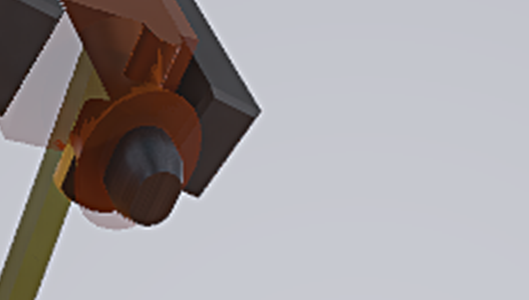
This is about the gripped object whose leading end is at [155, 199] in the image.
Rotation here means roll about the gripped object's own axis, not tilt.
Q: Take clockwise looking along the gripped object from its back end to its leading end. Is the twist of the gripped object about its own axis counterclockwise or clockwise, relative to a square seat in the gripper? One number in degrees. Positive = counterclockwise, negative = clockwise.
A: -10.0
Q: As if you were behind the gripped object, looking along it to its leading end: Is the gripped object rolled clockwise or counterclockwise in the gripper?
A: Clockwise
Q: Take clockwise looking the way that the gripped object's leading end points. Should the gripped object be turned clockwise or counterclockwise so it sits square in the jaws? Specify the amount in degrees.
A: 10.0° counterclockwise
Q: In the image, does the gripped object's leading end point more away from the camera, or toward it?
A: Toward
